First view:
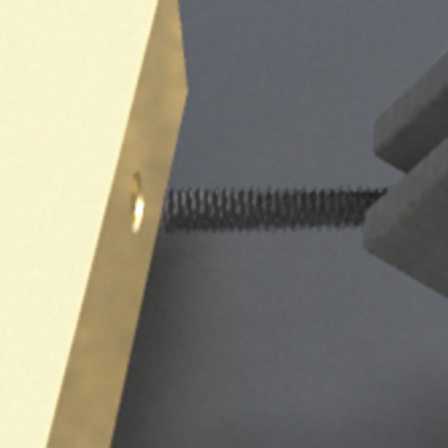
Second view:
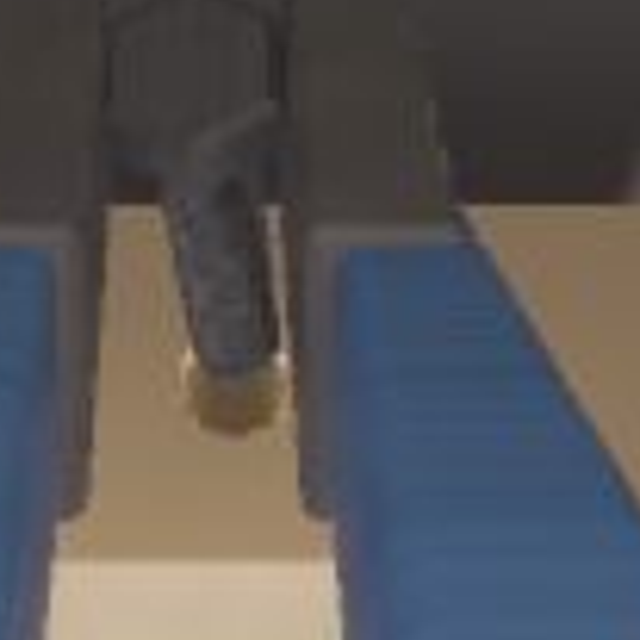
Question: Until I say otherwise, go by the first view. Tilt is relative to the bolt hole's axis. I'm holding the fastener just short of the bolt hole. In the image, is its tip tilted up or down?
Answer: Down
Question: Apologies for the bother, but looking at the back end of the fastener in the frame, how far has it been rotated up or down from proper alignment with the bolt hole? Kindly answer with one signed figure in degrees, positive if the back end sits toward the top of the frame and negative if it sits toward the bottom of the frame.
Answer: +3°
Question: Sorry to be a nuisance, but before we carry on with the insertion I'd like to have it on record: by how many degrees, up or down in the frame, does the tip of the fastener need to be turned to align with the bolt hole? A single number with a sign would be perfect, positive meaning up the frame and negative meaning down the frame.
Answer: +3°
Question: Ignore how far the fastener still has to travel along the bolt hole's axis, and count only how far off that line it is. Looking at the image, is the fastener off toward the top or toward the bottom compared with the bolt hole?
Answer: It's off toward the bottom of the image.
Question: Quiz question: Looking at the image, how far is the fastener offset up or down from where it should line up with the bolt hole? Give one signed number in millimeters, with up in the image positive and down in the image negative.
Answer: -1.0 mm
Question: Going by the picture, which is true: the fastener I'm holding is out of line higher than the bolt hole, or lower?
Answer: lower
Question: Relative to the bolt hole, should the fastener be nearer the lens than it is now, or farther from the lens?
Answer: Nearer
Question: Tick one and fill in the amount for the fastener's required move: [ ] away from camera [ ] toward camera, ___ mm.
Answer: Toward camera, 0.9 mm
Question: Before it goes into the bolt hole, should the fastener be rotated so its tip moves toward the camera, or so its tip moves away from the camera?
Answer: It should be rotated so its tip moves away from the camera.
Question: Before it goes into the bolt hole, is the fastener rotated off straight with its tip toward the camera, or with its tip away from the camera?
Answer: It's rotated with its tip toward the camera.
